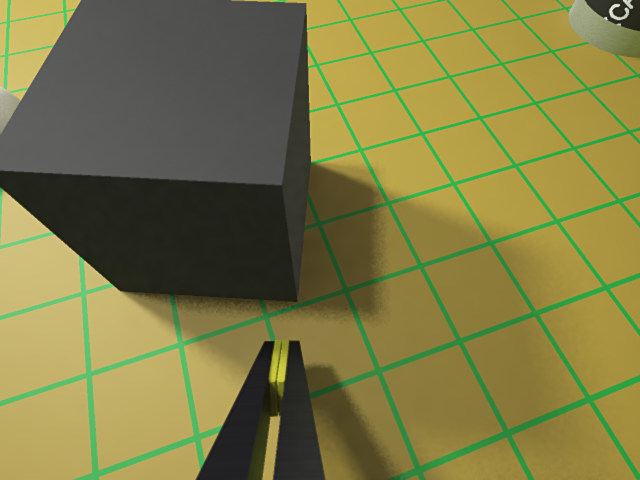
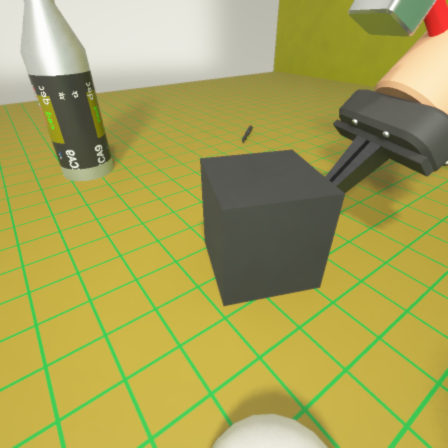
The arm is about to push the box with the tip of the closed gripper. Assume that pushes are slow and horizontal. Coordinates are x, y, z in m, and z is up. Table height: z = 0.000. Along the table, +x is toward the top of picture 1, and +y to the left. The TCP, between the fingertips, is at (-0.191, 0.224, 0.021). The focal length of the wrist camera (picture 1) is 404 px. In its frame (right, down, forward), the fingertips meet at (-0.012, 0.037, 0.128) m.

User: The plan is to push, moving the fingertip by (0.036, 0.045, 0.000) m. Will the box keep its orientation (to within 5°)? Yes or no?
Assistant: No

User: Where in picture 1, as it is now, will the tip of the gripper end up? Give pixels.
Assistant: (162, 253)
